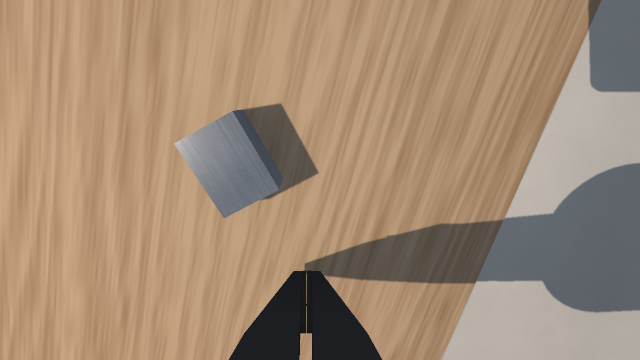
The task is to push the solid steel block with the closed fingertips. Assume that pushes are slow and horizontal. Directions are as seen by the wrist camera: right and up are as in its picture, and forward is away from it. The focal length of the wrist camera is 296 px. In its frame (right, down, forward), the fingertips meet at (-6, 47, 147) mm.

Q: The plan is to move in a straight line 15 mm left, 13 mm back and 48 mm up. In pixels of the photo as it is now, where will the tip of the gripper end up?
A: (272, 178)

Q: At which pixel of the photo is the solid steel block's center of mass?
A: (233, 162)

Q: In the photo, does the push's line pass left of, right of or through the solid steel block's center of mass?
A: Right of it

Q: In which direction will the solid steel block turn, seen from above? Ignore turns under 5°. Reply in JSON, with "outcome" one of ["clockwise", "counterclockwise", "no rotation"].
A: {"outcome": "counterclockwise"}
